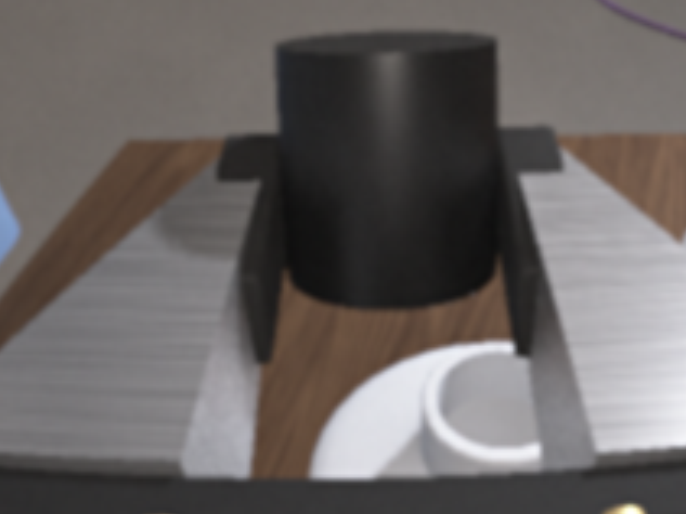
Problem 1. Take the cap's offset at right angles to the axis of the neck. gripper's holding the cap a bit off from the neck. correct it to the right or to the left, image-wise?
to the right

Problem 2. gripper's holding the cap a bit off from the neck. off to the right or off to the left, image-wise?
to the left

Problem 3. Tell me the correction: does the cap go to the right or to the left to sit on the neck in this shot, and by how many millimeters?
To the right, 15.3 millimeters

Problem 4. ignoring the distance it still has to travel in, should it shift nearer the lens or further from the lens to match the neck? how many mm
nearer the lens, 4.8 mm

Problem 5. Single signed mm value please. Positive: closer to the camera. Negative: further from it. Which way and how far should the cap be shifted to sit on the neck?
4.8

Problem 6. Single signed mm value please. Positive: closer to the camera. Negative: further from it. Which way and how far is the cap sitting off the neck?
-4.8

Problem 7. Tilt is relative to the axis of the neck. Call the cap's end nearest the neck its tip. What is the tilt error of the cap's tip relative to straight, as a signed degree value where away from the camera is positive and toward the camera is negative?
-19°
